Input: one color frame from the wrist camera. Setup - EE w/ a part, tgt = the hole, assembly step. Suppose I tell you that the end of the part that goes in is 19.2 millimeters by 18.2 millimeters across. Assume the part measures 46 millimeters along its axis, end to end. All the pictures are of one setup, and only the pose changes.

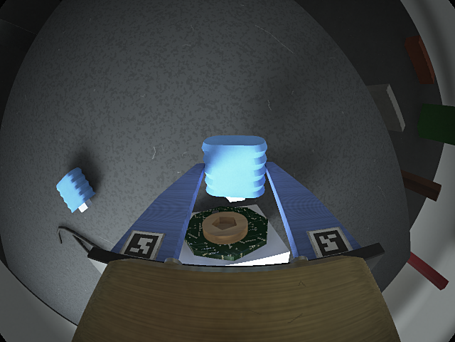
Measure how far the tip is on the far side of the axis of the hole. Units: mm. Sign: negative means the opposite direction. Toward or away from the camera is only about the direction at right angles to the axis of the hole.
-1.4
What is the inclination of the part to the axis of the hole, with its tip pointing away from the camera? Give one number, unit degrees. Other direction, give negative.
10
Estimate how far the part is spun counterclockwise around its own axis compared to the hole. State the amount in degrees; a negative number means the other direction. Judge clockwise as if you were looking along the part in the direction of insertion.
-19
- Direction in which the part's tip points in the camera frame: [0.04, 0.90, 0.44]
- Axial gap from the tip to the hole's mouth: 26.1 mm

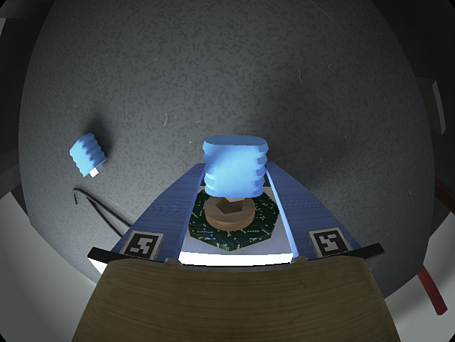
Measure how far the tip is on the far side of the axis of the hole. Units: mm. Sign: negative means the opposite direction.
7.1
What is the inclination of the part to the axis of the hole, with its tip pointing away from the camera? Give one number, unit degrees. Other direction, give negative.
0
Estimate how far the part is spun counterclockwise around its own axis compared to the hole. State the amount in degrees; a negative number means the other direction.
1
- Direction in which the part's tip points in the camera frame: [-0.01, 0.90, 0.44]
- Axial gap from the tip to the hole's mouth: 4.5 mm

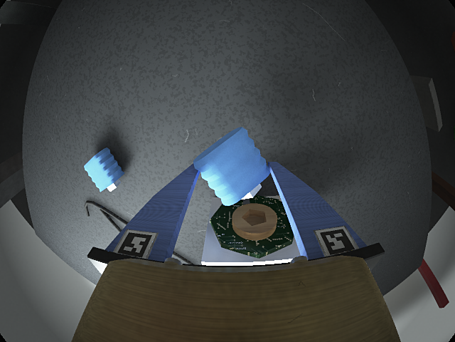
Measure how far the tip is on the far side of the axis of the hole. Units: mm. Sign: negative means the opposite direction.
-0.8
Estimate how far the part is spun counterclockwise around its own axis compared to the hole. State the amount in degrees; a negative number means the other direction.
24
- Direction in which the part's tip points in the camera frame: [0.56, 0.77, 0.30]
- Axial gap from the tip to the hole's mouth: 26.9 mm

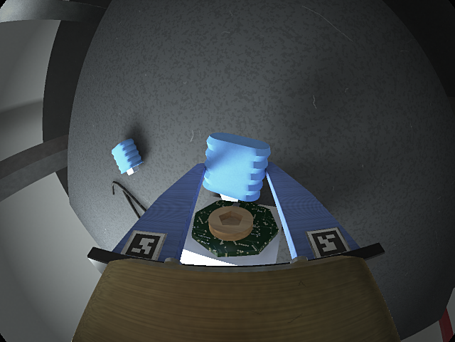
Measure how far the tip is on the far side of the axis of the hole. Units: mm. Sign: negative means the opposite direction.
-2.6
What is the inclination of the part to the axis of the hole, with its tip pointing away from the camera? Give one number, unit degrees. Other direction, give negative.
3
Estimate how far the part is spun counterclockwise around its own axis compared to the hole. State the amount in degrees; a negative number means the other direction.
1
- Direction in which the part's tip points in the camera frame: [-0.14, 0.90, 0.42]
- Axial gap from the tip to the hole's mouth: 25.5 mm

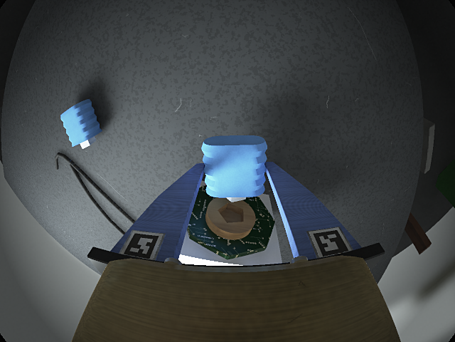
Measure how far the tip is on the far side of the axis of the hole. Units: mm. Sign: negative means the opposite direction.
10.1
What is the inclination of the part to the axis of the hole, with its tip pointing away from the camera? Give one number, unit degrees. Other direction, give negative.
-3
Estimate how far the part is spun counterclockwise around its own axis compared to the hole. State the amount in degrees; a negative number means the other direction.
0
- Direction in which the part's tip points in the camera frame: [0.04, 0.90, 0.44]
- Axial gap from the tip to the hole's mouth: 10.0 mm

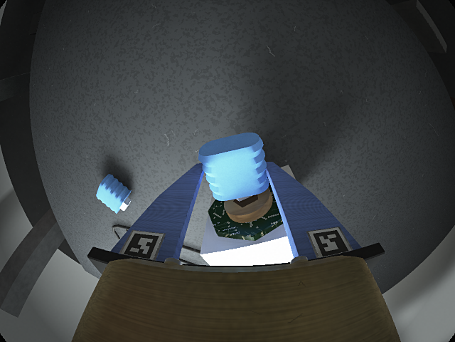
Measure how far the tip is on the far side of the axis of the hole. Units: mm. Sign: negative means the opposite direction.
3.4
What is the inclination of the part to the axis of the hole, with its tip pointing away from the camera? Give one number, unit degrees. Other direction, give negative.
7
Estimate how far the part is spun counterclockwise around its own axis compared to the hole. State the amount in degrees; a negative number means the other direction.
2
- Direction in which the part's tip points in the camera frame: [0.25, 0.81, 0.54]
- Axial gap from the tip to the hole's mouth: 3.1 mm

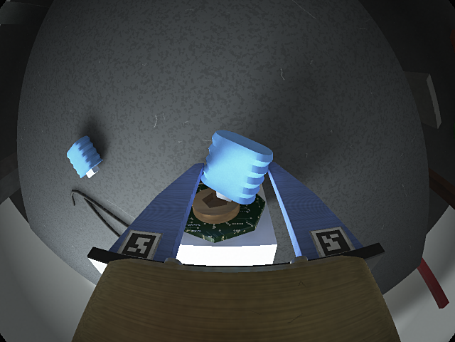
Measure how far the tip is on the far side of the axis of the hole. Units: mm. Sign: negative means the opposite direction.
-1.5
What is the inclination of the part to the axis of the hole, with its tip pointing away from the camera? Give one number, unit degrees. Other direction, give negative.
2
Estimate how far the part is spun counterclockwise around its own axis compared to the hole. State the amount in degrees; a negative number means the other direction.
-26
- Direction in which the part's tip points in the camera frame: [-0.29, 0.85, 0.43]
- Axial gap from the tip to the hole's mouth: 5.7 mm
